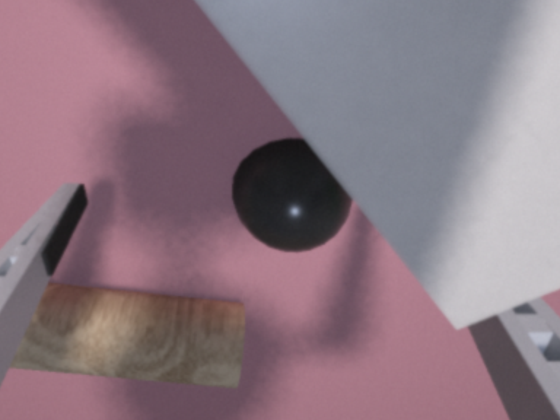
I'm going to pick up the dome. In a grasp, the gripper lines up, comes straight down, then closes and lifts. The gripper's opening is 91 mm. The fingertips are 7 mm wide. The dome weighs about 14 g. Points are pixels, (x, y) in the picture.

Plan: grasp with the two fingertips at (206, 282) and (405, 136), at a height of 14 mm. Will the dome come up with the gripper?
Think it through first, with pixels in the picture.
Way in: clear.
The fingers overlap it by 8 mm from their tips.
They meet a corner or a slope.
That's too steep for friction to hold.
Answer: No
